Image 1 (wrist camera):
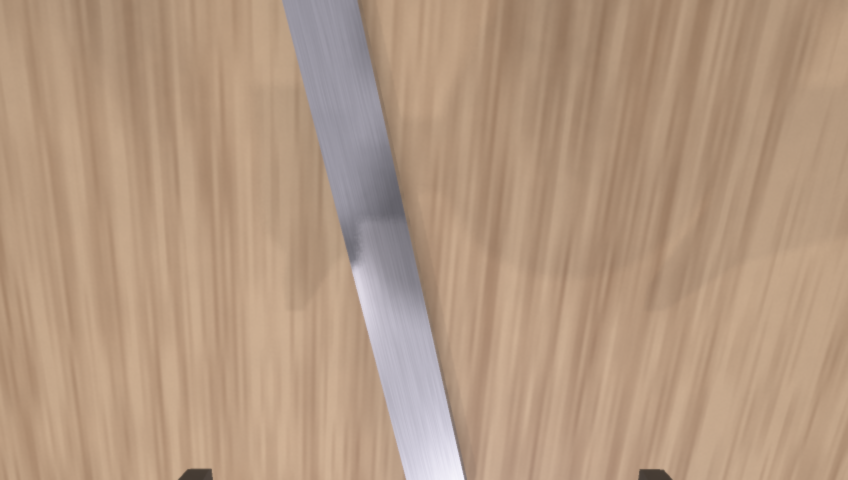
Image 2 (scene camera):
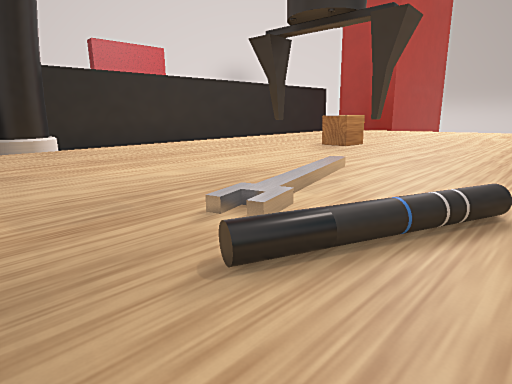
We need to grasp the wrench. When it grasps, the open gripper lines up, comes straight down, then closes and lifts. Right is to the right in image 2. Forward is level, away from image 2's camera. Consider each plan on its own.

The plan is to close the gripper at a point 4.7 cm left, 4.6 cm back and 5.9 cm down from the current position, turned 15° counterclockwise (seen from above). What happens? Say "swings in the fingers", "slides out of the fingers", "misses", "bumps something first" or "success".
bumps something first

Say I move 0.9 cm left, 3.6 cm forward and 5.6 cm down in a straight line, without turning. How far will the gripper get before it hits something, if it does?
About 5.7 cm

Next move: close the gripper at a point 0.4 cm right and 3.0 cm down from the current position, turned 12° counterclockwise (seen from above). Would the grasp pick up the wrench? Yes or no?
No

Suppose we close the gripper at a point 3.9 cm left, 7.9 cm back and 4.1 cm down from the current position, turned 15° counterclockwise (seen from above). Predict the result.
It's held firmly, and lifts cleanly.

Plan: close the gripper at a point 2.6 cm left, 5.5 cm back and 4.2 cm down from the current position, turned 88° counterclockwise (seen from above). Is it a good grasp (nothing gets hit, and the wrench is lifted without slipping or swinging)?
No

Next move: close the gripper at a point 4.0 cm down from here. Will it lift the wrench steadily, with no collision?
No

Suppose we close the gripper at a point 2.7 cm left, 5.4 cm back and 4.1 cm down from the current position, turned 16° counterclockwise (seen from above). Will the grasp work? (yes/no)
yes
